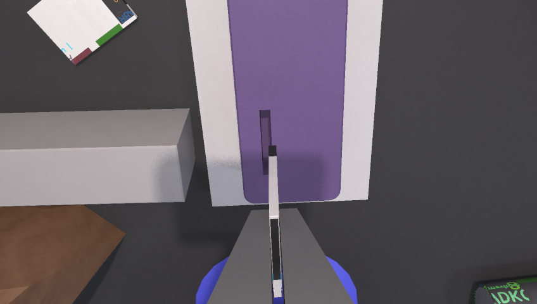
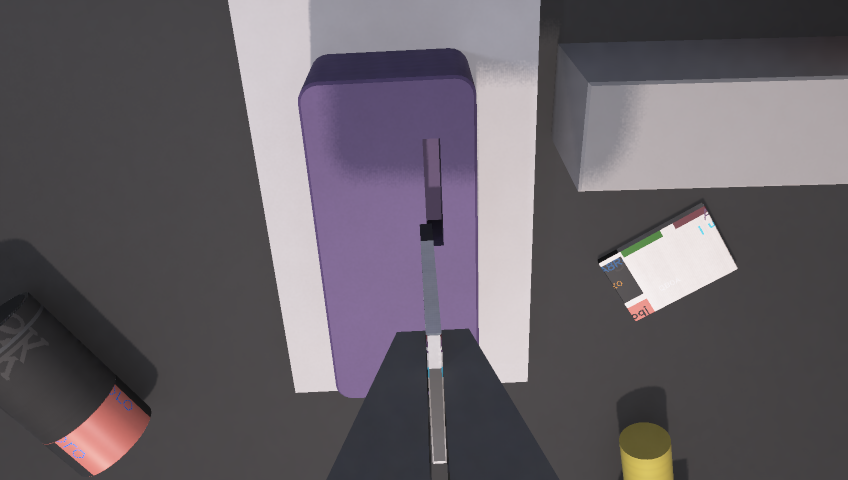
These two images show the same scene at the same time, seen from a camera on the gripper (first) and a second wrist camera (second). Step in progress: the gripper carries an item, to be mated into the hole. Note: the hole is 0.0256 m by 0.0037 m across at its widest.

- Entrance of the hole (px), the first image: (266, 143)
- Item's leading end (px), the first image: (274, 182)
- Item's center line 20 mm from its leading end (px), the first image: (275, 225)
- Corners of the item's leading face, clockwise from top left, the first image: (268, 145), (276, 145), (279, 215), (272, 215)
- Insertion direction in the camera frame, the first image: [-0.01, -0.48, 0.88]
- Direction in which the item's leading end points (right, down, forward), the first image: [0.00, -0.48, 0.88]
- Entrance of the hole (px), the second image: (433, 194)
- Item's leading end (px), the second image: (428, 282)
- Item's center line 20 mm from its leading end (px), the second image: (433, 350)
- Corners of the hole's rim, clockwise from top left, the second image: (422, 139), (440, 138), (443, 245), (427, 246)
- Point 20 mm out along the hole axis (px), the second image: (436, 239)
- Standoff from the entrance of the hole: 30.0 mm
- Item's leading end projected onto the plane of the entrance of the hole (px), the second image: (425, 208)
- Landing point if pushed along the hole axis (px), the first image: (271, 135)
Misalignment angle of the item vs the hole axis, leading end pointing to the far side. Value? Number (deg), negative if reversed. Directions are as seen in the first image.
0
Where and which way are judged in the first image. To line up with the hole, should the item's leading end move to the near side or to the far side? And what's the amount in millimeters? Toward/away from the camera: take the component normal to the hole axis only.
Far side, 3.3 mm
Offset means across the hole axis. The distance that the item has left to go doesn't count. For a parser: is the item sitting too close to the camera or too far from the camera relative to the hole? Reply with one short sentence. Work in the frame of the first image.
It is too close to the camera.
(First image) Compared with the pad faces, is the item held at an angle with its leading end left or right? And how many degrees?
Right, 1 deg
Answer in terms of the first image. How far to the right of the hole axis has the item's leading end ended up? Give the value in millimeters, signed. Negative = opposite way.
+2.0
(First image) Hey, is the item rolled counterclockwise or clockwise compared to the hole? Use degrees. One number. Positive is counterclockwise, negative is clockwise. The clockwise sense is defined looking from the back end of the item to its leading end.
0
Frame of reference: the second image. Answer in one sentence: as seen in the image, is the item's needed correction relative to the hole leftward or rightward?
Its needed correction is rightward.
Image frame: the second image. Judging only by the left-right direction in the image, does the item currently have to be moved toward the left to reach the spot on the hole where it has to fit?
No
